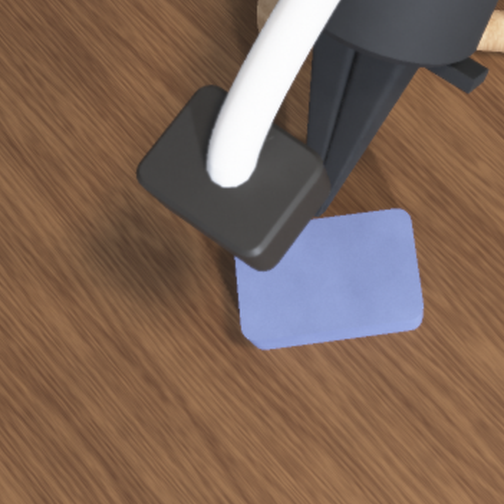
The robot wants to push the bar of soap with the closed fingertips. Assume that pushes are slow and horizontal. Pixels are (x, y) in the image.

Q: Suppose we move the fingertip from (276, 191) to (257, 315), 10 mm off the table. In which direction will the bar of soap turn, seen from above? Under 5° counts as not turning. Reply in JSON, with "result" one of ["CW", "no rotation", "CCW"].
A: {"result": "CCW"}
